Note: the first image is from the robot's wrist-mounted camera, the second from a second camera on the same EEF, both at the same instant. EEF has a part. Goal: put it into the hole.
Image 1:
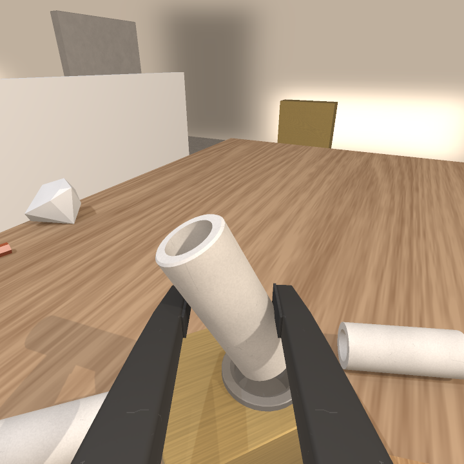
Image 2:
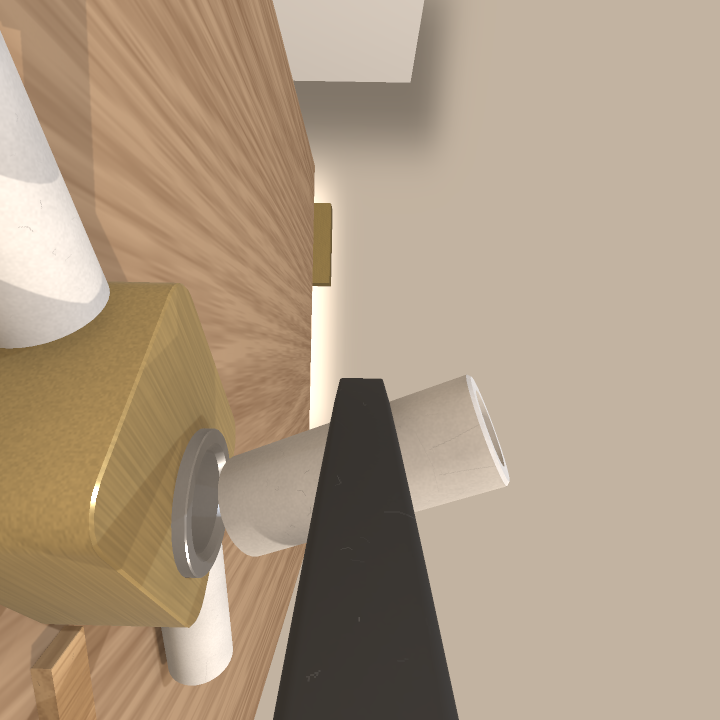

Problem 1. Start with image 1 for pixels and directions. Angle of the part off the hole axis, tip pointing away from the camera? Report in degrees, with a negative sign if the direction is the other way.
+8
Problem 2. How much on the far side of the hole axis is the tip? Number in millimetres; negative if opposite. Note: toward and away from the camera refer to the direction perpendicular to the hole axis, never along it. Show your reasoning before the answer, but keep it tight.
Image 1: tip at (265, 351), hole at (263, 366)
Image 2: tip at (249, 504), hole at (211, 500)
Let g be the gap along the axis, d the offset away from image 1's camera, and s the offset to the right in image 1
s ≈ 0.2 mm
In image 1 it looks 6.5 mm out along the axis: 0.64 g + 0.77 d = 6.5
In image 2 it looks 10.8 mm out along the axis: 0.96 g + 0.23 d + 0.16 s = 10.8
Solving: g = 11.5 mm, d = -1.1 mm
Answer: -1.1
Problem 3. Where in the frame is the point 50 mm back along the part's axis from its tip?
(216, 279)
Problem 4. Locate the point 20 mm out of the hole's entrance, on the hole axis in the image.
(265, 336)
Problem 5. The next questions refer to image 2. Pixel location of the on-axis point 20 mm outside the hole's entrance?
(279, 502)
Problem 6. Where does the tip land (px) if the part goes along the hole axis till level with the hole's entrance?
(210, 503)
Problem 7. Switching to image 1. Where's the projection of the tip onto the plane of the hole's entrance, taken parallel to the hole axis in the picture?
(263, 367)
